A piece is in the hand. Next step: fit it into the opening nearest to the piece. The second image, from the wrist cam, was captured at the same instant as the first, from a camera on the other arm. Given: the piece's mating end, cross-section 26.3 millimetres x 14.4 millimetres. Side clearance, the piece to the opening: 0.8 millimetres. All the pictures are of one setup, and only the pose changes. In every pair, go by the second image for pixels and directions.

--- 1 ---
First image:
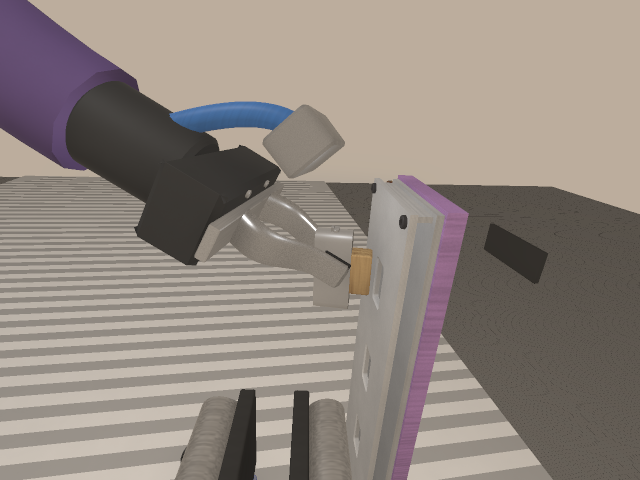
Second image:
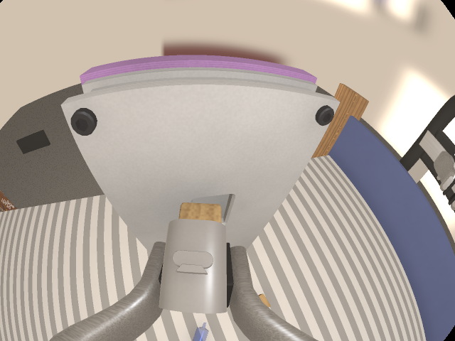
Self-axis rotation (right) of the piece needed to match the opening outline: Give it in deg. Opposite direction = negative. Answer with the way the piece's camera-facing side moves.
3
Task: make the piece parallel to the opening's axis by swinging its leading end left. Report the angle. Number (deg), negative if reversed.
13
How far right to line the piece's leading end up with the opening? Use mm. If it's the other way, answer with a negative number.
4.4
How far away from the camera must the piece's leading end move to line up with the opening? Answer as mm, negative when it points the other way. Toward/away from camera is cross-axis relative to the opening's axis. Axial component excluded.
5.5
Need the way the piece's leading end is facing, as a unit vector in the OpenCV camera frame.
[0.00, -0.76, 0.65]

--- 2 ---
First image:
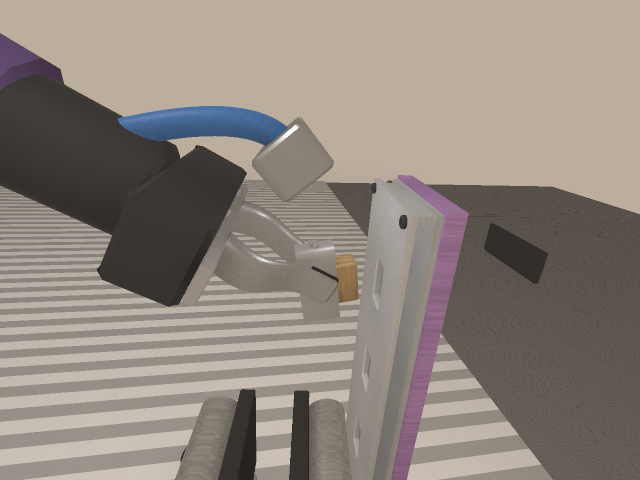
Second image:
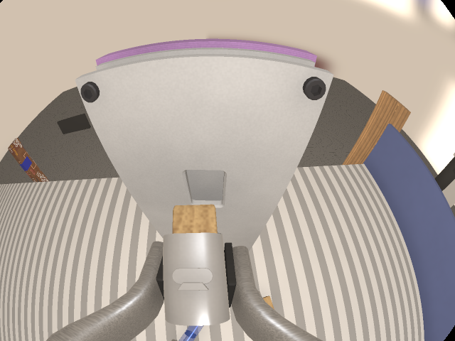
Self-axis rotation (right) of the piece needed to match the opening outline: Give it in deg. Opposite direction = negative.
-2
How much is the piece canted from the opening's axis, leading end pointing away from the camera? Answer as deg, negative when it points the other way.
-8
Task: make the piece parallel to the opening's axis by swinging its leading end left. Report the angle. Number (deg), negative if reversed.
-6
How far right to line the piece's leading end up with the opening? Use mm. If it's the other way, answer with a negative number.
3.2
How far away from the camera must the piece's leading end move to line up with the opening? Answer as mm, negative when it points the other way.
2.5
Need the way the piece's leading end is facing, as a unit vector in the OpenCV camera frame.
[-0.08, -0.84, 0.53]
